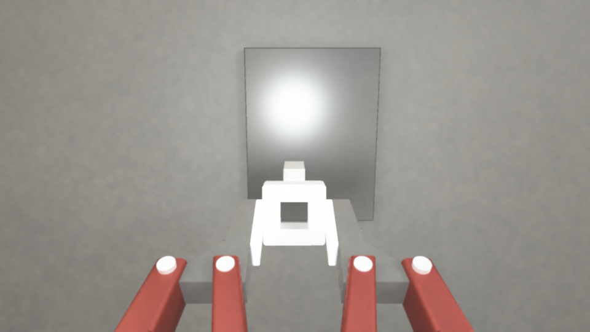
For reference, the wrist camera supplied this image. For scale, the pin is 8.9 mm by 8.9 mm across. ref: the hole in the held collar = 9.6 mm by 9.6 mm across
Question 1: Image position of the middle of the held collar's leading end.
(294, 209)
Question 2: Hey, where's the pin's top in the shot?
(294, 180)
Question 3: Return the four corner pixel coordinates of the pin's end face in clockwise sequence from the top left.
(287, 173), (300, 173), (300, 186), (287, 186)
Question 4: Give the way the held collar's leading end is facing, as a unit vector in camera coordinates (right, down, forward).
[-0.01, -0.18, 0.98]
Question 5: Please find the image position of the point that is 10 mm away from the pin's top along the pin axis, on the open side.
(294, 185)
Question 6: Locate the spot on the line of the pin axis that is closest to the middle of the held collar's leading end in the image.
(294, 195)
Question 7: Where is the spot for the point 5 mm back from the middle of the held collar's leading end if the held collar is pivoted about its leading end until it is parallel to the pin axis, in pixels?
(294, 213)
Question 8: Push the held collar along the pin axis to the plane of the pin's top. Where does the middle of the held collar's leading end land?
(294, 192)
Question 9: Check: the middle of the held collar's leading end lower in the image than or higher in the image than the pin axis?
lower
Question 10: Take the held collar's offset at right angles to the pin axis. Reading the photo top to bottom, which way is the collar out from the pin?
Toward the bottom
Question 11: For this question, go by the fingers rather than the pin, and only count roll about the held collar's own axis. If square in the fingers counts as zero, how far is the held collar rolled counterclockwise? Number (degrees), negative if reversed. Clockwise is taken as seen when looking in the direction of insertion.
0.0
